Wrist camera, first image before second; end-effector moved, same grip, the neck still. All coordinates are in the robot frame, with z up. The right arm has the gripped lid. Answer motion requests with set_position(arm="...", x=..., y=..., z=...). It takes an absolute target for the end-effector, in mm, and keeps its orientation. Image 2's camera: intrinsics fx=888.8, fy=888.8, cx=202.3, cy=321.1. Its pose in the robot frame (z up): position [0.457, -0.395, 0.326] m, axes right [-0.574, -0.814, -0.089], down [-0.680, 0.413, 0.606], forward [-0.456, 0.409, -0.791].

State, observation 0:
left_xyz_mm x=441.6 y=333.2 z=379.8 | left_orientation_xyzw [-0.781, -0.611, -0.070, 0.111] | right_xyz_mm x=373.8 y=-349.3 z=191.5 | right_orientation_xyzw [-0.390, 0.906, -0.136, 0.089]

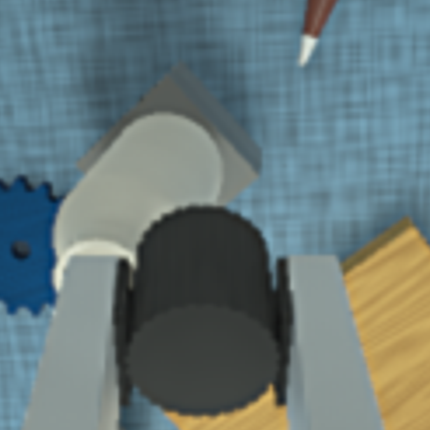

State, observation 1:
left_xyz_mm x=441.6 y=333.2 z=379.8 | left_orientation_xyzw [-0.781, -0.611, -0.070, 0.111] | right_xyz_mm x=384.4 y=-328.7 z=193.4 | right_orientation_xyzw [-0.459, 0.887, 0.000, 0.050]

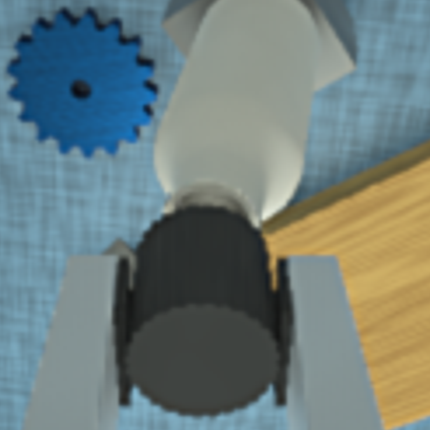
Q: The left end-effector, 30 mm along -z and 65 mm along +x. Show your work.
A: Now at x=441.6 y=333.2 z=379.8
Move by x=65.0 y=0.0 z=-30.0
x: 441.6 + 65.0 = 506.6
y: 333.2 + 0.0 = 333.2
z: 379.8 - 30.0 = 349.8
Final answer: set_position(arm="left", x=506.6, y=333.2, z=349.8)
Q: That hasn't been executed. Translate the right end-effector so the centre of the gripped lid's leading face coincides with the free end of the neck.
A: set_position(arm="right", x=383.8, y=-328.6, z=178.7)
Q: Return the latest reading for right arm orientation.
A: [-0.459, 0.887, 0.000, 0.050]
